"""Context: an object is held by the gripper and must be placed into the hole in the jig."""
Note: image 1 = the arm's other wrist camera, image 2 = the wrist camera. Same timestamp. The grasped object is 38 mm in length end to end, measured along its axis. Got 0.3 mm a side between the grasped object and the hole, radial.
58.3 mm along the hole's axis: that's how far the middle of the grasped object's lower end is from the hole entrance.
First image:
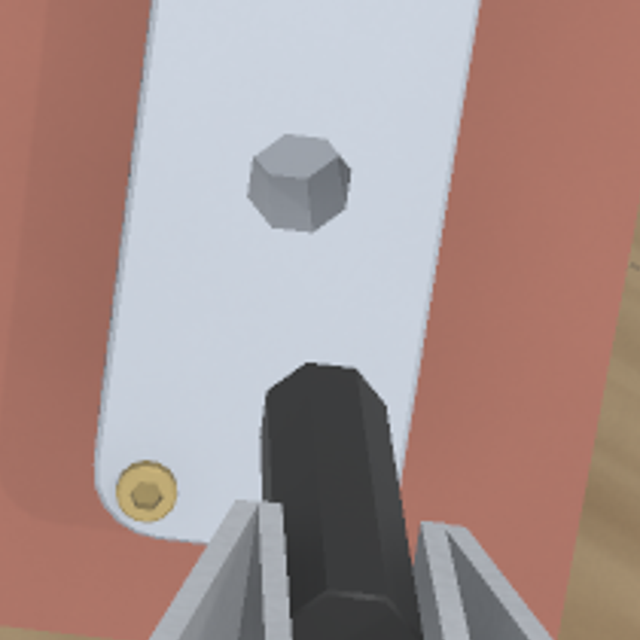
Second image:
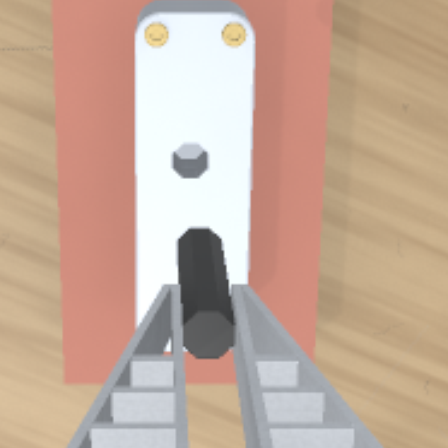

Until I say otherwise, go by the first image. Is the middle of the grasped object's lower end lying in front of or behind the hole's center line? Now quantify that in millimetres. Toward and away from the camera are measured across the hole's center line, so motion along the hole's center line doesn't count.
0.0 mm
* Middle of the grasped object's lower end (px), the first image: [322, 419]
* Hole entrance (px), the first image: [299, 183]
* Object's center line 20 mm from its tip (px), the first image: [334, 534]
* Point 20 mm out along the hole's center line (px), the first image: [306, 252]
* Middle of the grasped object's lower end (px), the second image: [199, 247]
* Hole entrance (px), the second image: [190, 161]
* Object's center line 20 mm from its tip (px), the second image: [203, 289]
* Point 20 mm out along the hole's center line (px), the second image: [192, 186]
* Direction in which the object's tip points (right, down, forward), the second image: [0.00, -0.30, 0.95]
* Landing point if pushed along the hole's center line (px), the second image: [190, 161]
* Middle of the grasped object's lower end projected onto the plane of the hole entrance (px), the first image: [298, 183]

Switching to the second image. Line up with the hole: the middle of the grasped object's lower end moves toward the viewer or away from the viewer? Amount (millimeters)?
0.0 mm
